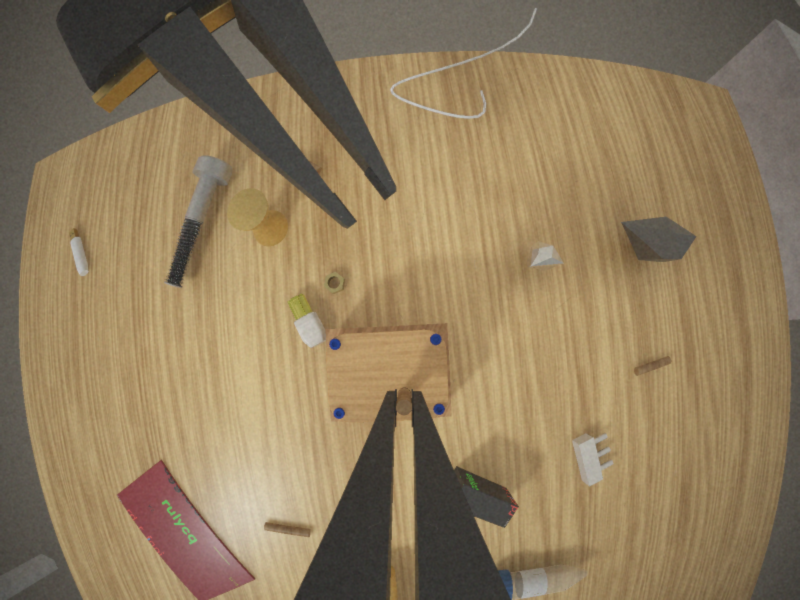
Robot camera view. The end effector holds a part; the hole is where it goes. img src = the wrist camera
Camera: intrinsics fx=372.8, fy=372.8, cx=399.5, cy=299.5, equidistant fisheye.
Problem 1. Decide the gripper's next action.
It's lined up and straight, so push it straight in.
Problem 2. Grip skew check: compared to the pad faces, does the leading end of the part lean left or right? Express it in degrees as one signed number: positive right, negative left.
+0.1
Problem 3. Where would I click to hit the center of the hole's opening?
(404,394)
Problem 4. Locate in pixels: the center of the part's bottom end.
(404,394)
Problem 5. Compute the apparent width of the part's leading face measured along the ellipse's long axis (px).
13
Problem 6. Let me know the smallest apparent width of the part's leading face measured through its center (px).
13
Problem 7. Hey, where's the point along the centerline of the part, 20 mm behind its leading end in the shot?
(404,401)
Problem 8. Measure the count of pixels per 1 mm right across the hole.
1.9
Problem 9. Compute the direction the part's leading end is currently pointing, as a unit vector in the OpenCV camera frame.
[0.01, 0.09, 1.00]
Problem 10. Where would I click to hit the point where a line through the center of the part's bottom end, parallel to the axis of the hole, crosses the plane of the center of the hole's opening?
(404,394)
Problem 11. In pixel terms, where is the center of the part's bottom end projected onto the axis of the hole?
(404,394)
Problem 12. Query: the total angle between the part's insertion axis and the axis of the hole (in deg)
0.1
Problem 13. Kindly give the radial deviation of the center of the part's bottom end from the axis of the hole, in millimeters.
0.1
